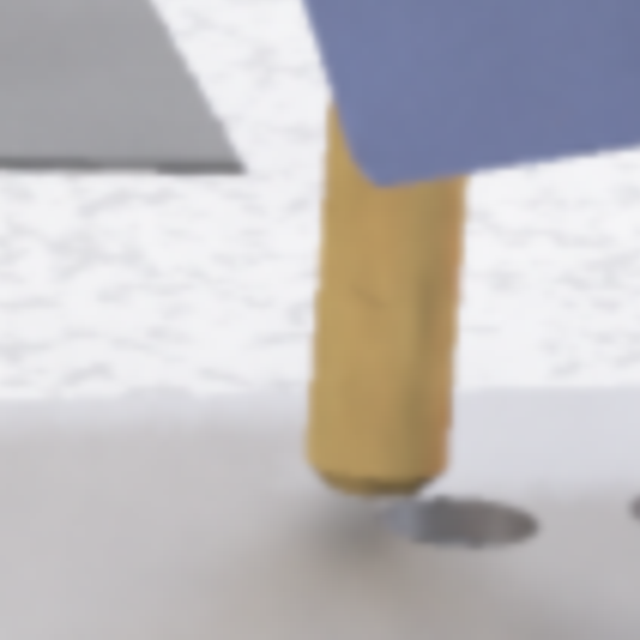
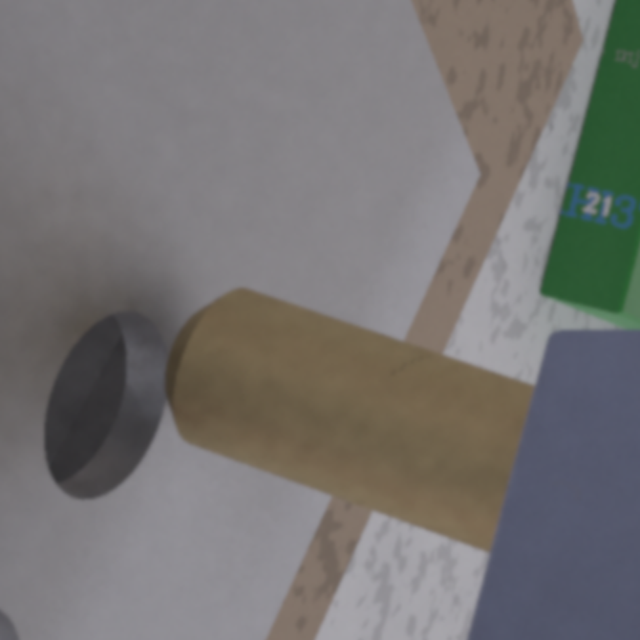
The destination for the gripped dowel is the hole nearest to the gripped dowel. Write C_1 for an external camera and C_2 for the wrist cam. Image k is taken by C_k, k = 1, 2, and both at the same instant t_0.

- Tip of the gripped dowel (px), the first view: [374, 488]
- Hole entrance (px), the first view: [458, 521]
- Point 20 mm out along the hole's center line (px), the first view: [482, 194]
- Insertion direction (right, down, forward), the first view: [-0.06, 0.94, 0.34]
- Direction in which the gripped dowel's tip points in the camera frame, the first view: [-0.07, 0.97, 0.25]
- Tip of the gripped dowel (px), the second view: [195, 357]
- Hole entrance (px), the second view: [109, 405]
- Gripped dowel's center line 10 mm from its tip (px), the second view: [368, 418]
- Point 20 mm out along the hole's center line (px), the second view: [476, 512]
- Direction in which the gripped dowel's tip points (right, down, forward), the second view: [-0.93, -0.31, 0.19]
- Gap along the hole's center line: 1.4 mm
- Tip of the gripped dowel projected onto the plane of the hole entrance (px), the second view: [172, 351]
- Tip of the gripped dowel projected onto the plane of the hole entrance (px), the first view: [373, 510]
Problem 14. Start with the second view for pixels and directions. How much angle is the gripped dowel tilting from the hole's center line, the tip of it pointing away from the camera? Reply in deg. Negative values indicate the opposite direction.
-4.4
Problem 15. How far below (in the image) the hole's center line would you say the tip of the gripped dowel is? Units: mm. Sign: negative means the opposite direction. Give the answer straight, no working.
-3.5
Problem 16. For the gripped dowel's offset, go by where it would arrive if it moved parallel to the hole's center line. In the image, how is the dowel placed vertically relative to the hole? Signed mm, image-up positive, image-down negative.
+3.5 mm
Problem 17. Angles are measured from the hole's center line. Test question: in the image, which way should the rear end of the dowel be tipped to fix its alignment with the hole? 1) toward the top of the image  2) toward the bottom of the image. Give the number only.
1
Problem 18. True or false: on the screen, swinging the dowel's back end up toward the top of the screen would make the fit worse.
False
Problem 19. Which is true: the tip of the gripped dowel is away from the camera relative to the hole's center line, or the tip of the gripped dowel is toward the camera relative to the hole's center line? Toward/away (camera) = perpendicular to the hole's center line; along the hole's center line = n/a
Away
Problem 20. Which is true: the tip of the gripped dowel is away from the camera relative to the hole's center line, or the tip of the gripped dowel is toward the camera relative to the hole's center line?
Away
